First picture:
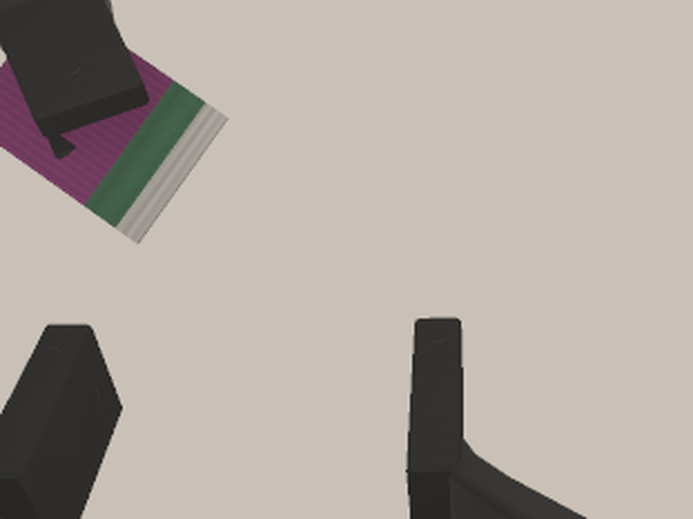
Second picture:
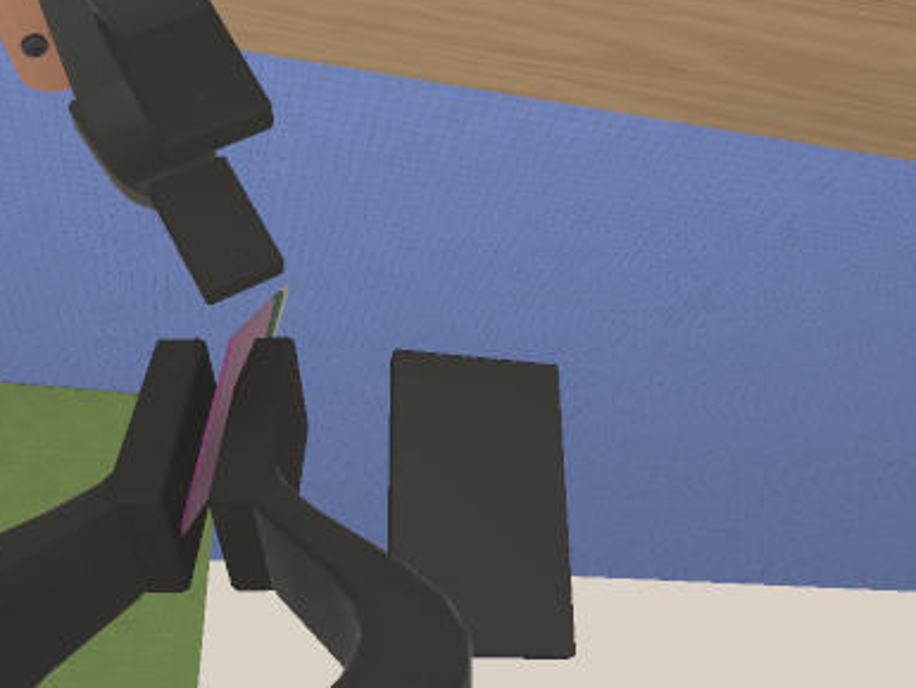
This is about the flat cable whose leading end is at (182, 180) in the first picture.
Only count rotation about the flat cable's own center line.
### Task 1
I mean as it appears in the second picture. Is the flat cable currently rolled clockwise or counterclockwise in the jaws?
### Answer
clockwise
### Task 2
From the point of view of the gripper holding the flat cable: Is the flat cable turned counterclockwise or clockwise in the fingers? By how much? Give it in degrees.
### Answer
18° clockwise
